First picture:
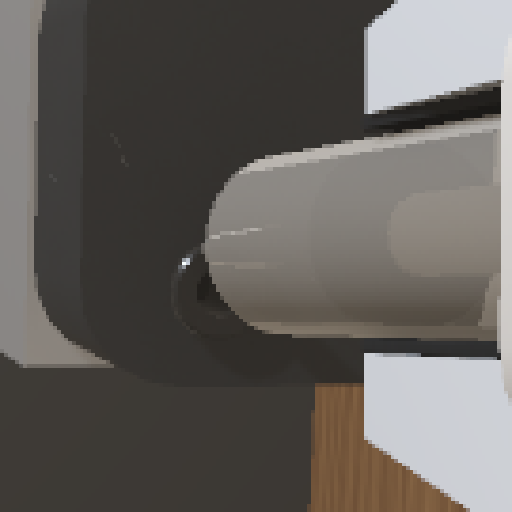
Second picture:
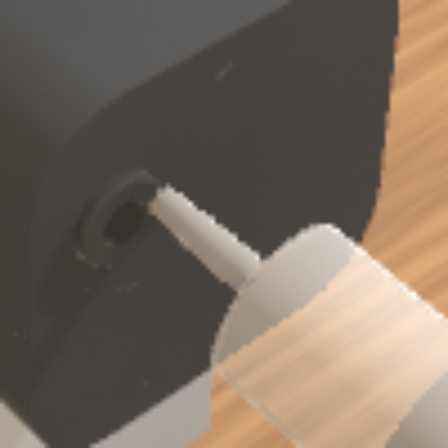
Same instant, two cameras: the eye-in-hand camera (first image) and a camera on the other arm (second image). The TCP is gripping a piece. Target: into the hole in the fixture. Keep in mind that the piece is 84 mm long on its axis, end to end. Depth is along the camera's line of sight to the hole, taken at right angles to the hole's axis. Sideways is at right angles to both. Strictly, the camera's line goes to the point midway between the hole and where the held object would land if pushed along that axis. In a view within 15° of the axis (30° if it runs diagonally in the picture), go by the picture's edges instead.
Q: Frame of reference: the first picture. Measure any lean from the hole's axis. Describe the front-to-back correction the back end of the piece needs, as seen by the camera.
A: Leaning toward the camera
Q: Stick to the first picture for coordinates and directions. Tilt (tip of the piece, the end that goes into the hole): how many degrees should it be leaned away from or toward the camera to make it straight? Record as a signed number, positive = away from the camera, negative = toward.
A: 8°
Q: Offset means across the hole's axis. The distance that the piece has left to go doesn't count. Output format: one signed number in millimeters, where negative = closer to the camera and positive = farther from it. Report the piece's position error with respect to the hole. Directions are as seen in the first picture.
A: -2
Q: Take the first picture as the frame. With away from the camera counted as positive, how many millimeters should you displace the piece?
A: 2 mm
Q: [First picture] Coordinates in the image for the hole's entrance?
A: [221, 291]
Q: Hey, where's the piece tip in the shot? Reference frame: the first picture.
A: [217, 250]
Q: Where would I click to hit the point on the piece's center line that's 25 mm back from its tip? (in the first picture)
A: [327, 242]
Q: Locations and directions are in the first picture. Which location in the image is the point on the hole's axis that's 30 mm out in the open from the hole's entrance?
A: [314, 314]
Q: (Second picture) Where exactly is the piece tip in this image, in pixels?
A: [160, 199]
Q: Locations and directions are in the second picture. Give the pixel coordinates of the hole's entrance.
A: [124, 223]
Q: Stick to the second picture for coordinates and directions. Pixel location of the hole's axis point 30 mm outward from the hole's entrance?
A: [326, 397]
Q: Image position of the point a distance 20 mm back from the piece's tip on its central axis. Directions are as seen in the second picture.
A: [300, 320]
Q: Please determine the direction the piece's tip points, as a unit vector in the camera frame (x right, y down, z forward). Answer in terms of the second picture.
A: [-0.71, -0.51, 0.49]
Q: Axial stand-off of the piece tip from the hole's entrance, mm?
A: 0 mm
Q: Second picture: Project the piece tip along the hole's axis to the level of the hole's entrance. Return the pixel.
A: [158, 197]
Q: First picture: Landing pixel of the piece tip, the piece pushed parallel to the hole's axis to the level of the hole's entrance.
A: [215, 250]
